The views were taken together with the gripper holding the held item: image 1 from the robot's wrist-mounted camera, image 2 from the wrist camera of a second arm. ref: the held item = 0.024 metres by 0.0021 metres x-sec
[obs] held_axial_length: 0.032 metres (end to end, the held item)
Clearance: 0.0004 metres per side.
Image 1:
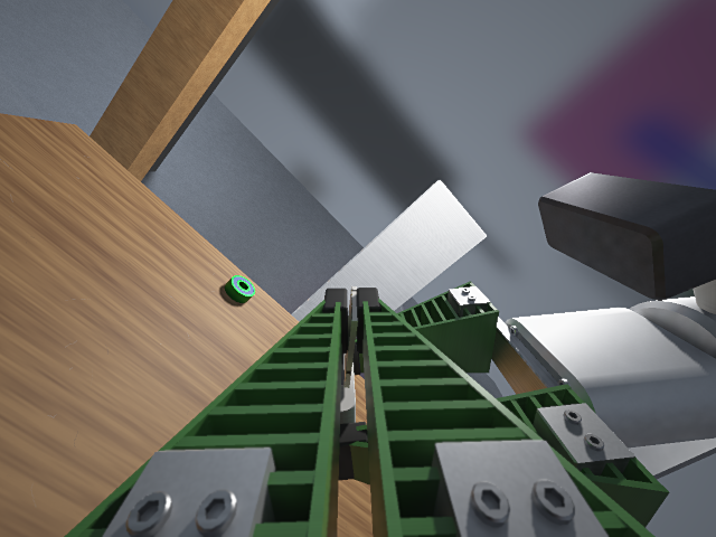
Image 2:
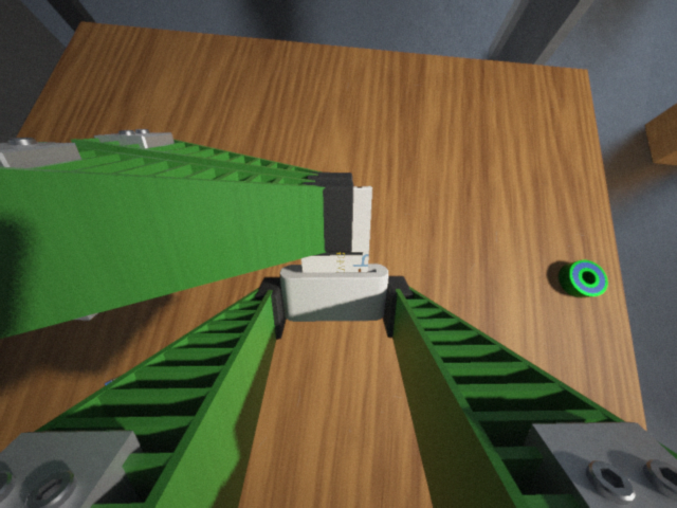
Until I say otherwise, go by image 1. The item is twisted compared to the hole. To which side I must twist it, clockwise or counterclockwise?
Counterclockwise
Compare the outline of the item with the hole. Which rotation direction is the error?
Clockwise
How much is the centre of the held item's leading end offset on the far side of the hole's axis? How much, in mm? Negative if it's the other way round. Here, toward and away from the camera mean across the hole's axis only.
-3
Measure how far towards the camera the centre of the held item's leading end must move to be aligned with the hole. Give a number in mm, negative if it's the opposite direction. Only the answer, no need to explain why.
-3
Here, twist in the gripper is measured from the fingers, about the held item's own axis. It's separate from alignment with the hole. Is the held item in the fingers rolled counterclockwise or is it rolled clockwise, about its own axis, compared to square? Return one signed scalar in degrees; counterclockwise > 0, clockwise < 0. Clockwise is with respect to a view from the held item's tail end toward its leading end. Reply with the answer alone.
-0.1
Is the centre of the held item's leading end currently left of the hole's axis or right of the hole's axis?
right
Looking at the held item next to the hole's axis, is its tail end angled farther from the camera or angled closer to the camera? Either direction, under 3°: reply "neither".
neither
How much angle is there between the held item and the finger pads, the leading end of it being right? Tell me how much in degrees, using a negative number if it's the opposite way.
-6.0
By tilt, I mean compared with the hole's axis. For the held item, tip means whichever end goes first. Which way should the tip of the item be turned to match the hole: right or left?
Right
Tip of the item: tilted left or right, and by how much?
Left by 5.9°
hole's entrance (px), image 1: [340, 362]
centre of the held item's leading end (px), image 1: [347, 365]
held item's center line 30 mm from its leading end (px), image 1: [353, 306]
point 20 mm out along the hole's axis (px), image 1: [339, 324]
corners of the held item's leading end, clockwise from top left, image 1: [345, 345], [349, 346], [349, 388], [344, 388]
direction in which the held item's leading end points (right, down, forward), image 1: [-0.10, 0.90, 0.43]
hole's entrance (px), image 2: [344, 270]
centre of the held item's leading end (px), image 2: [335, 270]
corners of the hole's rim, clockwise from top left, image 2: [312, 268], [375, 268], [376, 272], [311, 272]
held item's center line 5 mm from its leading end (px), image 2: [335, 259]
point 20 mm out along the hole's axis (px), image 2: [344, 221]
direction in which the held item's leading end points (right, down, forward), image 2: [0.02, 0.83, 0.55]
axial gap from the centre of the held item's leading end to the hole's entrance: 1 mm
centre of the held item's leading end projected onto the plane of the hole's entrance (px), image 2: [335, 274]
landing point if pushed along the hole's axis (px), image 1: [347, 367]
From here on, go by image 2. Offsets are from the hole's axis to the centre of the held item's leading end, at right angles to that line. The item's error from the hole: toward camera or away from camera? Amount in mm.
Toward camera, 3 mm.
